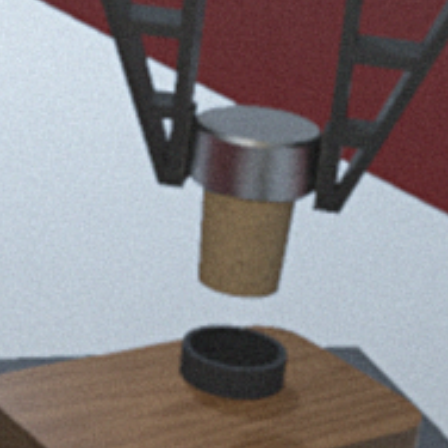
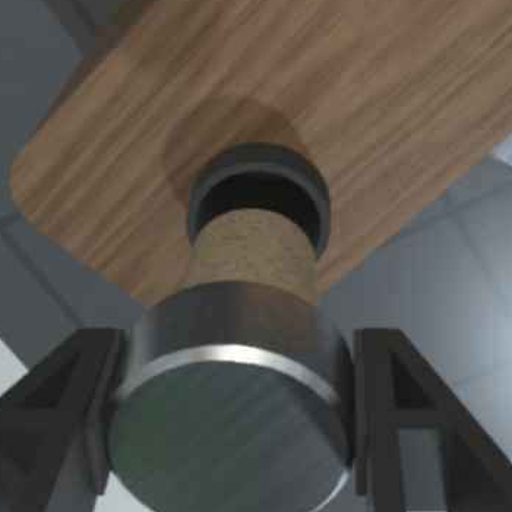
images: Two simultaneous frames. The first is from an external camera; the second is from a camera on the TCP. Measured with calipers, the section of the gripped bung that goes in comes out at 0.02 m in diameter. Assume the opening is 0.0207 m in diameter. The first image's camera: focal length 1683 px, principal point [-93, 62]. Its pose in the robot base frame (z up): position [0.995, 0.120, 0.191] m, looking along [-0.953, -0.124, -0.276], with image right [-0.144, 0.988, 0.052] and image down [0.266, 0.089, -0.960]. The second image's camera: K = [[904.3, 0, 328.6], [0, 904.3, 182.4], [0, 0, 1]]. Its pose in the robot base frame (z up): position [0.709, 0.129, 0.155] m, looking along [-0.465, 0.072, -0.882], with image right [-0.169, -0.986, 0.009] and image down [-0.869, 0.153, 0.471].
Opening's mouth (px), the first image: [234, 346]
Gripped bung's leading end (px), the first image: [238, 282]
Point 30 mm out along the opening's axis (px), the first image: [248, 223]
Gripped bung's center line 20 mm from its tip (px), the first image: [248, 197]
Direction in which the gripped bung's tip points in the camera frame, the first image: [-0.07, 0.96, 0.26]
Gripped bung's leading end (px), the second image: [253, 262]
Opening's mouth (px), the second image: [258, 226]
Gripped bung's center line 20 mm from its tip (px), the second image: [241, 351]
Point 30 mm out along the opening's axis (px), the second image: [245, 340]
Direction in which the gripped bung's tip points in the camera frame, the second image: [0.00, -0.48, 0.87]
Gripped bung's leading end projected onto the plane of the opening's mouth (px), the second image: [260, 202]
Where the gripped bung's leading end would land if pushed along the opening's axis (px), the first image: [229, 354]

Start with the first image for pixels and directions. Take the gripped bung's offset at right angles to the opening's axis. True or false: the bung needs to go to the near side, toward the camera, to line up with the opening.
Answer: False

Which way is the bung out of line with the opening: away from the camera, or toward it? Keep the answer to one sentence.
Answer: It is out of line toward the camera.

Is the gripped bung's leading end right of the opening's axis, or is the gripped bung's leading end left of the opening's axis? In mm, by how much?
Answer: 1 mm left

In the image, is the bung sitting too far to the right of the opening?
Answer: No
